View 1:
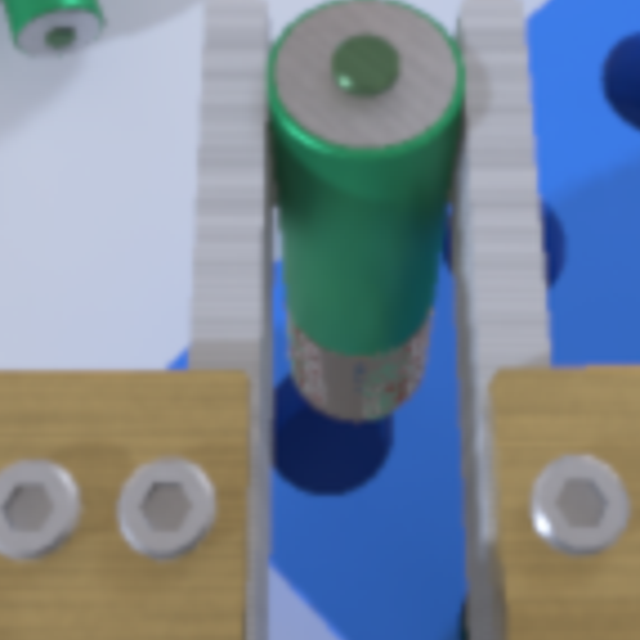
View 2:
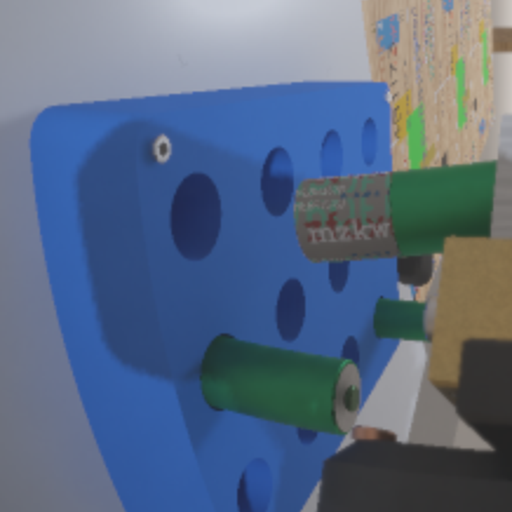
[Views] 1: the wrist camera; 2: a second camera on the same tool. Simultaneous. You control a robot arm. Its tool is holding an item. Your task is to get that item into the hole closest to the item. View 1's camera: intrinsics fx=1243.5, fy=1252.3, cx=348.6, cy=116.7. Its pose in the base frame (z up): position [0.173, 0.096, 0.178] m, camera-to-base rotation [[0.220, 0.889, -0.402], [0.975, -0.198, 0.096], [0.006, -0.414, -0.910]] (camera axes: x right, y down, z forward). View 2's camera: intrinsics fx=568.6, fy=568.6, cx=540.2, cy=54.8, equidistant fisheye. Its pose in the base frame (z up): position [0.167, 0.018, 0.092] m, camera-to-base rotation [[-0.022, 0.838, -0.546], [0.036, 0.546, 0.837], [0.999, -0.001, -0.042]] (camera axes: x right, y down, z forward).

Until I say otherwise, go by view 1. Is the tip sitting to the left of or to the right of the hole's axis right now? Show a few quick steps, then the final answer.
Tip at (358,355), hole at (327,427)
Gap along the axis ≈ 20.3 mm
Pushed straight in, it lands at (356,396)
Its miss has a component of 28.1 px to the right
Scale that way ≈ 8.43 px/mm
Offset = 28.1 / 8.43 = 3.3 mm
=> Right

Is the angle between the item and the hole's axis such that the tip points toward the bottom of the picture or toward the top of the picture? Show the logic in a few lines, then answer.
Tip at (358,355)
50 mm back along its center line: (365,70)
If it were straight, that would be at (367,176)
The difference has a component of 110.3 px toward the top of the picture
At about 13.24 px/mm, that's 110.3 / 13.24 = 8.3 mm
Its tail end leans asin(8.3 / 50) = 10° that way, so its tip points toward the bottom of the picture
=> Down

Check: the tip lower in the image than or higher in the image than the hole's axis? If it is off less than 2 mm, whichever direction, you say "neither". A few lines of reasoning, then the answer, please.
Tip at (358,355), hole at (327,427)
Gap along the axis ≈ 20.3 mm
Pushed straight in, it lands at (356,396)
Its miss has a component of 30.6 px toward the top of the picture
Scale that way ≈ 8.56 px/mm
Offset = 30.6 / 8.56 = 3.6 mm
=> Higher
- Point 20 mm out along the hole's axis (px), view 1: (326,390)
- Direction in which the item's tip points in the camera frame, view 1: [0.00, 0.56, 0.83]
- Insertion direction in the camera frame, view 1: [-0.01, 0.41, 0.91]
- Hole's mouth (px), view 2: (197,216)
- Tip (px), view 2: (308,221)
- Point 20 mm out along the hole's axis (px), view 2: (294,229)
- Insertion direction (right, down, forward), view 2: [-1.00, 0.00, 0.04]
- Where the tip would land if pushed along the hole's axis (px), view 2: (212,209)

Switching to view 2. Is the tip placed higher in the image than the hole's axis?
Yes

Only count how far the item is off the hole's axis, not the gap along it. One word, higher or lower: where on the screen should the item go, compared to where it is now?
lower
